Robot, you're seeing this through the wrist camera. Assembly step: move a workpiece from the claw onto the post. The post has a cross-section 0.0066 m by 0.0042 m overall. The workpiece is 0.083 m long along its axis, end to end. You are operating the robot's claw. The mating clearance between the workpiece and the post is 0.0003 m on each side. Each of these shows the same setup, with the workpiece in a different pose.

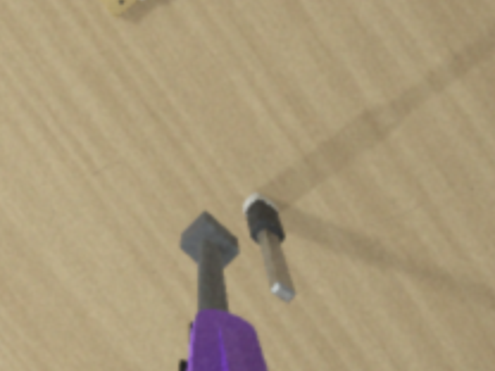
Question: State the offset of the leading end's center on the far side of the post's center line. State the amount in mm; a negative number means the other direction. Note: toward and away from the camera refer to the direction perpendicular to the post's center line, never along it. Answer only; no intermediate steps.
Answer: -22
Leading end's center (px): (209, 237)

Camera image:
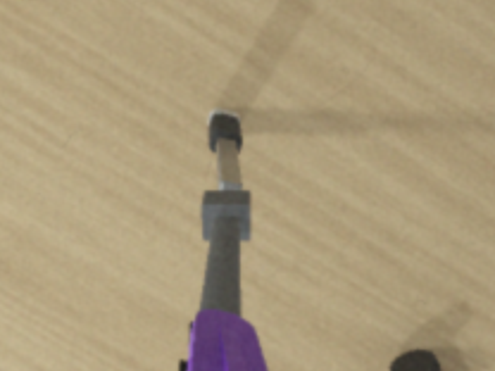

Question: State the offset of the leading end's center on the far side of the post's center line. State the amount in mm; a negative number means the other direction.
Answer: 0
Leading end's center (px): (227, 207)

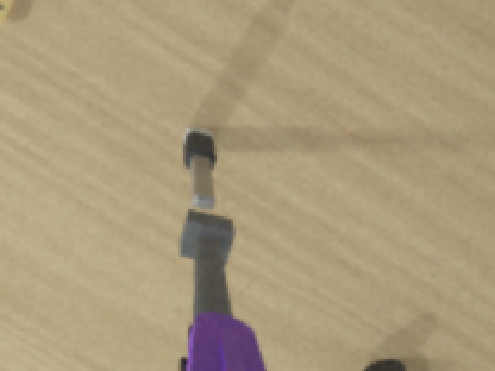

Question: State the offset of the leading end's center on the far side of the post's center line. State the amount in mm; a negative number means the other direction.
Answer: 0
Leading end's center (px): (206, 230)

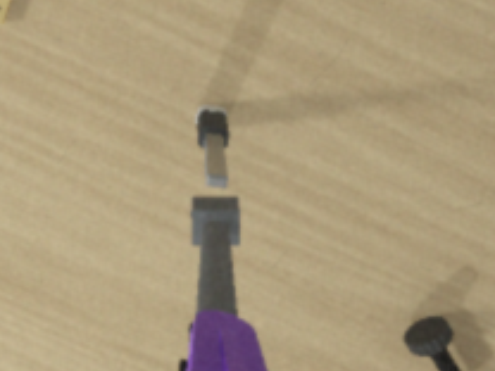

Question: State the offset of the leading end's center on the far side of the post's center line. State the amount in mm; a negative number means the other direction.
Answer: +1
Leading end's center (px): (215, 213)
